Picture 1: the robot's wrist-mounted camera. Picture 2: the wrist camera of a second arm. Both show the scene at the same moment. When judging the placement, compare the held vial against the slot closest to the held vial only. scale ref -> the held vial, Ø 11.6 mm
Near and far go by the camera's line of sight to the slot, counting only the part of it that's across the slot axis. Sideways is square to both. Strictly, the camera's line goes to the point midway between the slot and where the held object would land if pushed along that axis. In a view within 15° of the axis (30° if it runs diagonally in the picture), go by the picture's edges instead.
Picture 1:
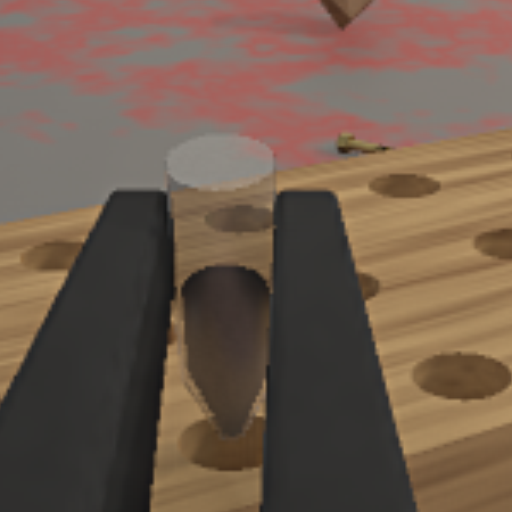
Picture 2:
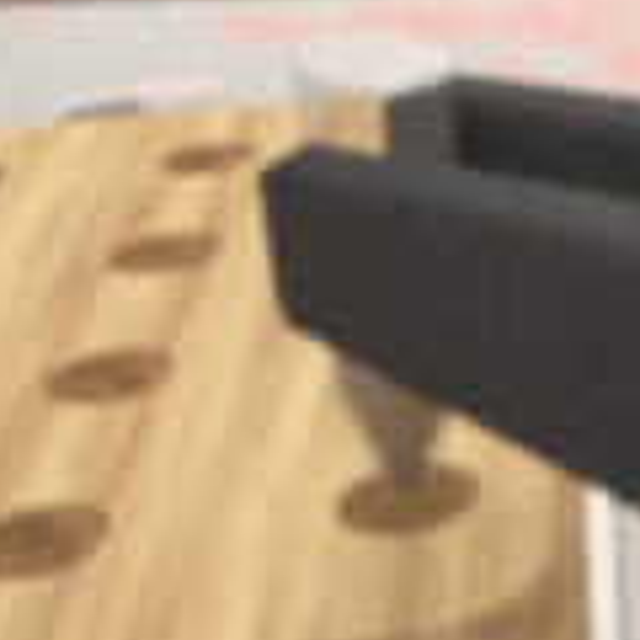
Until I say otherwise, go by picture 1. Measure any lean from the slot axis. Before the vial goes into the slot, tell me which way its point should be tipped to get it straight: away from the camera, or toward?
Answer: Toward
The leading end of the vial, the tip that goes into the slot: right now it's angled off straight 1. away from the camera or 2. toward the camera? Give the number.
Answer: 1
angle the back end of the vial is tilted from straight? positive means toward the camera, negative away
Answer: +12°
